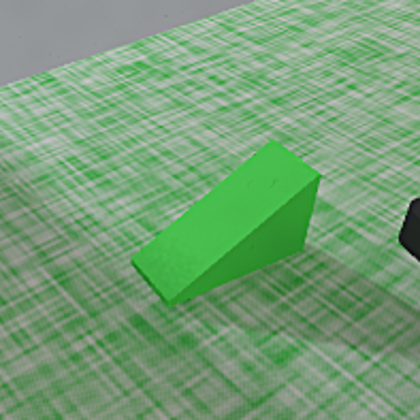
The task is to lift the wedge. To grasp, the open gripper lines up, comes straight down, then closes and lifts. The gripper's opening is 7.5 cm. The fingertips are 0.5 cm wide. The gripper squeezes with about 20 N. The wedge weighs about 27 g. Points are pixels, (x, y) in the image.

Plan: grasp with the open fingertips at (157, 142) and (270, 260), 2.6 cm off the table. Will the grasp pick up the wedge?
No
